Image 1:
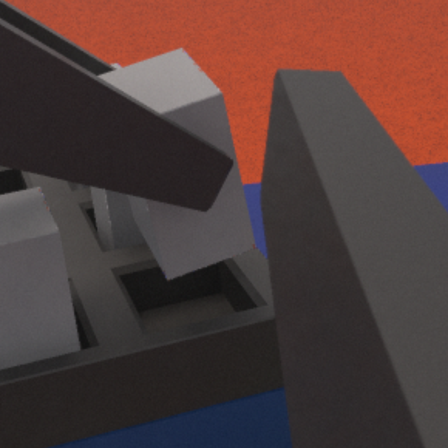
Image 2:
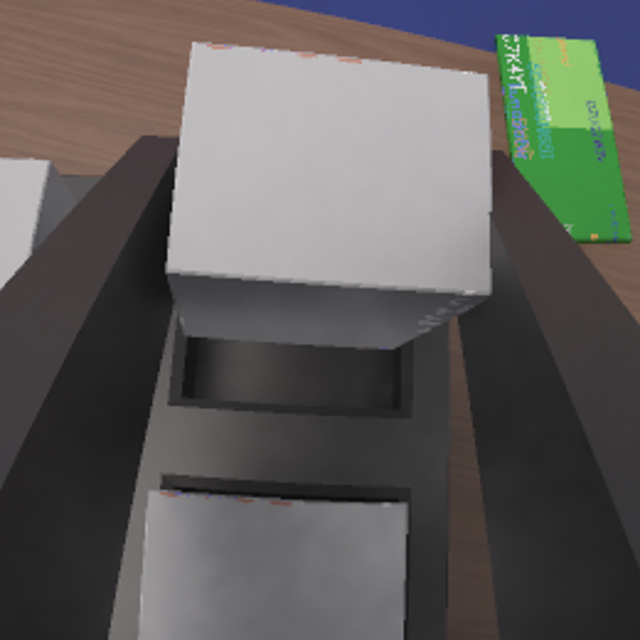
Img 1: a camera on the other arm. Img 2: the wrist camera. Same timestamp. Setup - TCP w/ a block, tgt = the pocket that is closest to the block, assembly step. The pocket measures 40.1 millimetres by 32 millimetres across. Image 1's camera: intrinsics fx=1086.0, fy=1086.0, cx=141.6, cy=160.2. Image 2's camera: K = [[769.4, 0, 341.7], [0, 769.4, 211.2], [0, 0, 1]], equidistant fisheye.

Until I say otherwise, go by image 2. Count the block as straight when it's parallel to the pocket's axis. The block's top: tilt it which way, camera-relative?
Away from the camera.

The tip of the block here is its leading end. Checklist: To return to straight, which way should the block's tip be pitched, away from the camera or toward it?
The tip should be pitched 8° toward the camera.

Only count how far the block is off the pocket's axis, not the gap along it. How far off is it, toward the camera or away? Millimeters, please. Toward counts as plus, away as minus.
-4.5 mm

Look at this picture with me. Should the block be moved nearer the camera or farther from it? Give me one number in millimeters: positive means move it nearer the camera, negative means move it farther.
+4.5 mm

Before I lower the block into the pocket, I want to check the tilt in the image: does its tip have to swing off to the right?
Yes
